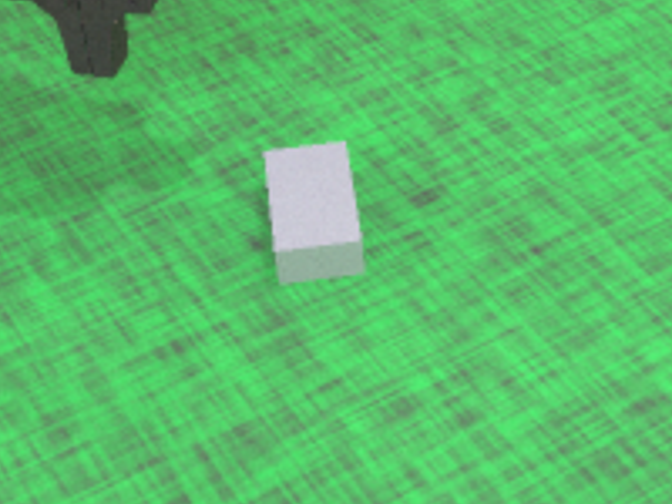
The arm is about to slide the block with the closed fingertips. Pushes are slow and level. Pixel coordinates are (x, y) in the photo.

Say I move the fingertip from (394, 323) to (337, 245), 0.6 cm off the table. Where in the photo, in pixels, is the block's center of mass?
(313, 210)

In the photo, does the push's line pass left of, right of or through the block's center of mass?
Through it

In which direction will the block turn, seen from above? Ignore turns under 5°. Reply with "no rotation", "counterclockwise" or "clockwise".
no rotation
